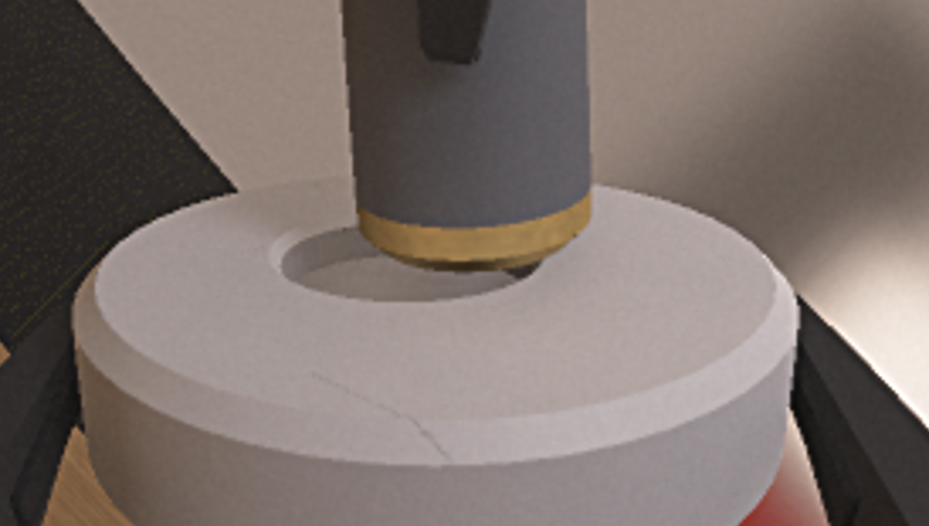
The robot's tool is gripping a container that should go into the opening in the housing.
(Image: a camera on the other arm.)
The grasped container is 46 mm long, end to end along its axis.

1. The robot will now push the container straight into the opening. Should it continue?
No. Tilt the container's rear end 3 degrees right, pivoting on its leading end. Shift the container 7 mm left and 1 mm to the far side. Then push it straight in.
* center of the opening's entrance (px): [406, 250]
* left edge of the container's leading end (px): [379, 240]
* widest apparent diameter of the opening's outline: 253 px
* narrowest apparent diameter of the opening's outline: 85 px
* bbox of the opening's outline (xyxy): [280, 212, 533, 297]
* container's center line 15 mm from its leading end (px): [468, 89]
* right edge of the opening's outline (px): [533, 250]
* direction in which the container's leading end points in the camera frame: [0.05, 0.99, 0.15]
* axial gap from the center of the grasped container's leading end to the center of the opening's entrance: 2 mm
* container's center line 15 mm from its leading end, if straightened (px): [476, 88]
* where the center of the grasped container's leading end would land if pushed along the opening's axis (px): [475, 254]
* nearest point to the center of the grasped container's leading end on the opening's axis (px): [406, 231]
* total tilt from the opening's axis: 4 degrees
